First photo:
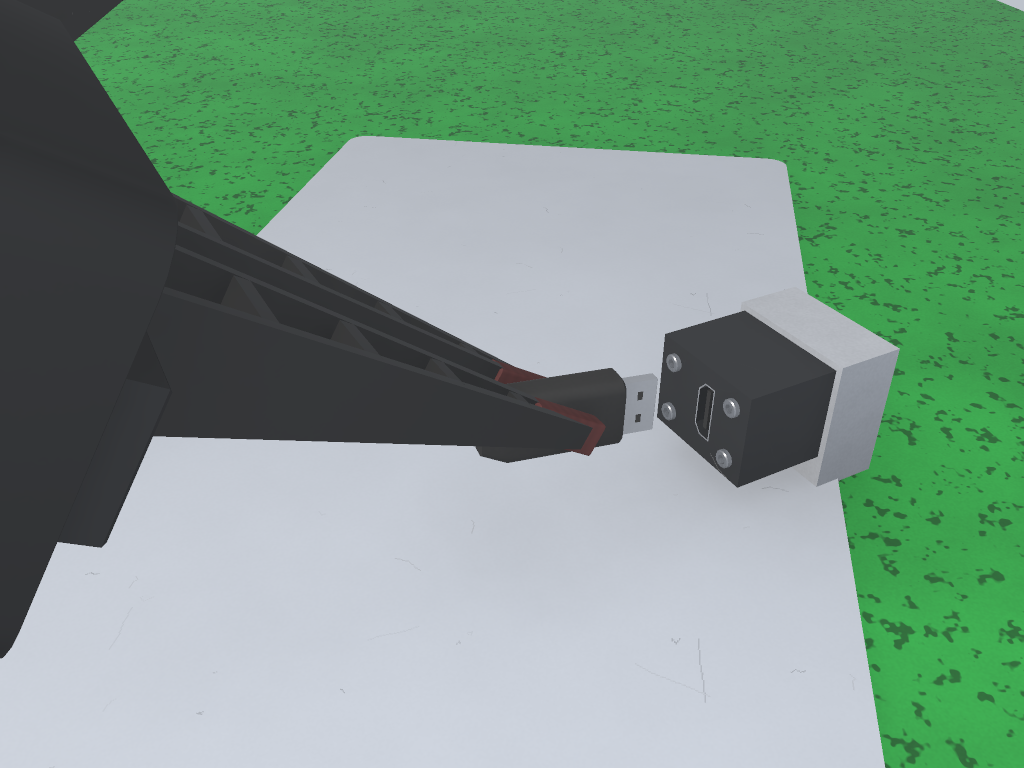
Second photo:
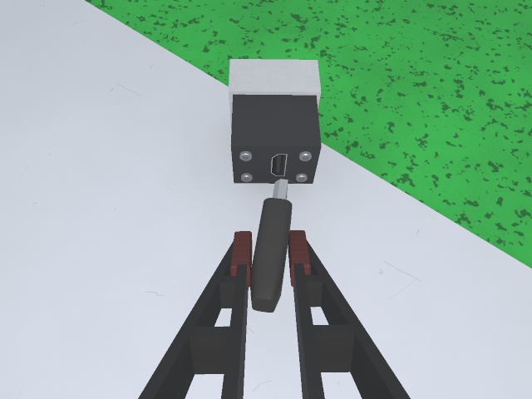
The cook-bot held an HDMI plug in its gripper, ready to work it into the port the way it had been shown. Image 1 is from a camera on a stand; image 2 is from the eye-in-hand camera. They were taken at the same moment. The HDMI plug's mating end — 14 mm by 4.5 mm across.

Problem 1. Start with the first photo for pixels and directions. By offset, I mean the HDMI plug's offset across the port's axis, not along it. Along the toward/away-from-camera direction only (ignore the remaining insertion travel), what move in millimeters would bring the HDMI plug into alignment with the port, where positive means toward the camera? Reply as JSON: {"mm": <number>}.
{"mm": -5.9}
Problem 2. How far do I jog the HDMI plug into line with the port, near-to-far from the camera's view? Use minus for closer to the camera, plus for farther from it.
+5.9 mm
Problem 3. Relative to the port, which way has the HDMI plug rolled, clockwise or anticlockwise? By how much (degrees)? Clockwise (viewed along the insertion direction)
Anticlockwise, 2 degrees
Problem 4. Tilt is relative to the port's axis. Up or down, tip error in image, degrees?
Down 8°
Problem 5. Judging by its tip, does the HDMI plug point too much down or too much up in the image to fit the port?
down
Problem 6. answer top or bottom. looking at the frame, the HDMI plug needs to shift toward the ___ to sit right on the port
bottom
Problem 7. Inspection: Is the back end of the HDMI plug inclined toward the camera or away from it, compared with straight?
The back end is inclined 6° away from the camera.
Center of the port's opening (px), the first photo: [704, 410]
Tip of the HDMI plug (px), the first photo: [651, 399]
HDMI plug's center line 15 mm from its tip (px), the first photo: [593, 409]
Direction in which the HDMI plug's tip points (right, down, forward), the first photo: [0.95, -0.15, 0.28]
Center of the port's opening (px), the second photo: [278, 165]
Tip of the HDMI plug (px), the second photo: [281, 189]
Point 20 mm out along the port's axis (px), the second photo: [280, 209]
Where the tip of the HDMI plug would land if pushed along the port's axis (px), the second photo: [279, 152]
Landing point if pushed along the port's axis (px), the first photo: [708, 381]
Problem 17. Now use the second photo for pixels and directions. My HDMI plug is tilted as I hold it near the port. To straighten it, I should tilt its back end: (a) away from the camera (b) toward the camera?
a
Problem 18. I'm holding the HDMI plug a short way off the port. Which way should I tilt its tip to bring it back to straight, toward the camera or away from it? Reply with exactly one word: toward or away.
toward
